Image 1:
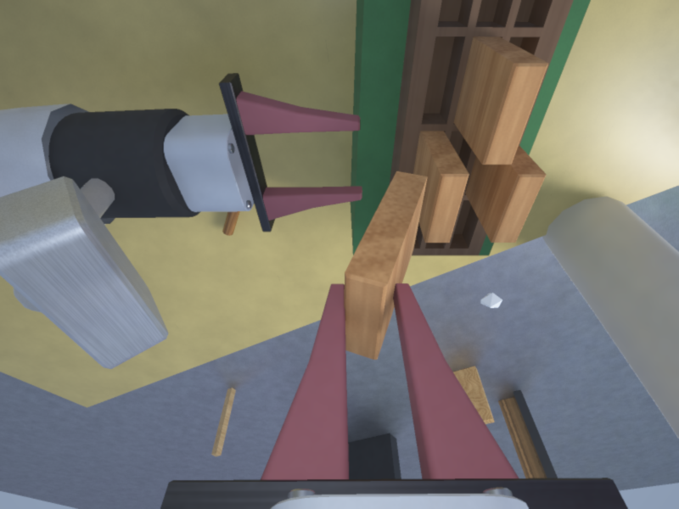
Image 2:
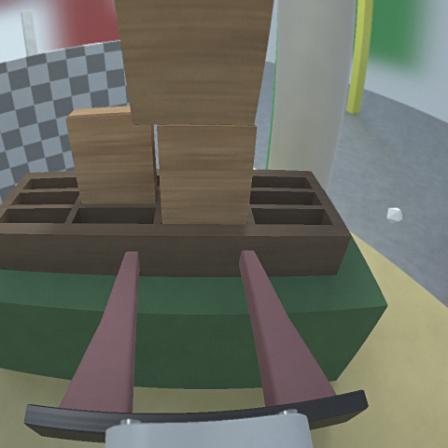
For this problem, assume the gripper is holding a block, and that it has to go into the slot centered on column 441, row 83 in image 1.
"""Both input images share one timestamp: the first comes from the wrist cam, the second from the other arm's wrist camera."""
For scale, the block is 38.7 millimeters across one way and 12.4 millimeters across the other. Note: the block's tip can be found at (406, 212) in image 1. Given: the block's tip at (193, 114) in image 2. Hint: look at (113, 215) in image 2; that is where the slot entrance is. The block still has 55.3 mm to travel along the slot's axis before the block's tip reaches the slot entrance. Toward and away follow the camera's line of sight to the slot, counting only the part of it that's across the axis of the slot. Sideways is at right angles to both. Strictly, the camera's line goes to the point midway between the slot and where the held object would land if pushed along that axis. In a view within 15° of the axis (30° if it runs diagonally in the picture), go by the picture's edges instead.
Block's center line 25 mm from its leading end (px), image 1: (392, 247)
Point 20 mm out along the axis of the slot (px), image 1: (451, 97)
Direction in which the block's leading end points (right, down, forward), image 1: [0.35, -0.63, 0.69]
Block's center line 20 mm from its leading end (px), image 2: (193, 61)
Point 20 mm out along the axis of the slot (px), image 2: (108, 178)
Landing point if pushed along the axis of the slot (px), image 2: (192, 243)
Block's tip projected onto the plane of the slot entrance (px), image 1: (391, 155)
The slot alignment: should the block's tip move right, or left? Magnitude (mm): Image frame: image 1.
Right, 37.2 mm
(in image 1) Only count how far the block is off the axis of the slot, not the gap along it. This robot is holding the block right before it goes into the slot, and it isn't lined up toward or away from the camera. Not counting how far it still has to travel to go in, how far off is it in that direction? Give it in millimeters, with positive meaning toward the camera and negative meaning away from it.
-21.4 mm
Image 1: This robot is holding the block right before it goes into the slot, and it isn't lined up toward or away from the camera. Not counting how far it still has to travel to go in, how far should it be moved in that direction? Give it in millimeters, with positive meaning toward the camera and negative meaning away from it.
+21.4 mm
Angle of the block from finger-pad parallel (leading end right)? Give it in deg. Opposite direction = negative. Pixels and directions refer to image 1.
21
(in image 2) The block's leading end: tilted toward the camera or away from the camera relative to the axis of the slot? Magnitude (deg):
Away, 21°
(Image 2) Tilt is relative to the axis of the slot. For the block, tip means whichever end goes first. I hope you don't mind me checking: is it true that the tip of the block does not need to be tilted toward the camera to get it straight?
No
